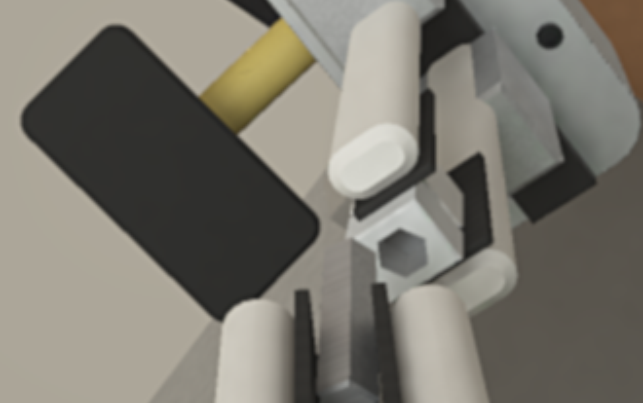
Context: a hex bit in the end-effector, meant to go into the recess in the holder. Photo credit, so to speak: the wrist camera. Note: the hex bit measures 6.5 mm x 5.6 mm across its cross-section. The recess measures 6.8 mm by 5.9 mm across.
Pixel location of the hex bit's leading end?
(349, 262)
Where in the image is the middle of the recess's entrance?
(402, 253)
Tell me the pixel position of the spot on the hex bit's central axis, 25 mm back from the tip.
(347, 377)
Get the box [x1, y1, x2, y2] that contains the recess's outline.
[377, 229, 427, 276]
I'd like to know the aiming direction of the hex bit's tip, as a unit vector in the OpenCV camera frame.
[0.12, -0.34, 0.93]
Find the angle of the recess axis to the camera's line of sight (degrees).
24 deg
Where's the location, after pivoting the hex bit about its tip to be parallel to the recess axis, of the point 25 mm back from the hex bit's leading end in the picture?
(328, 372)
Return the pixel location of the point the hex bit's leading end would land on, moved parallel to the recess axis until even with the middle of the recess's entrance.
(360, 203)
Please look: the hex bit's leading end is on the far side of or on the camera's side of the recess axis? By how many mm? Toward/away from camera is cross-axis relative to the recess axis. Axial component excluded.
camera's side, 5.7 mm
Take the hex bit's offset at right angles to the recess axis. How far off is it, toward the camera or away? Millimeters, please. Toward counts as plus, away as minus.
+5.7 mm
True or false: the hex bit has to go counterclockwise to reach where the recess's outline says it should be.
True.
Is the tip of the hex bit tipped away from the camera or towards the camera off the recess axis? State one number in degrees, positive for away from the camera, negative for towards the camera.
0
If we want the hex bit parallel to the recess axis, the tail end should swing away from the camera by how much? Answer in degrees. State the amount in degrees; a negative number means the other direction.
0
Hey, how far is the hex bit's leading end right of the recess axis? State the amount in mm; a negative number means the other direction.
-5.9
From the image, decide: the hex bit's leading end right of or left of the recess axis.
left
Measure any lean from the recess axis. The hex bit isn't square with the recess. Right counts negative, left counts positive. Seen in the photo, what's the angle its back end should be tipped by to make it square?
4°
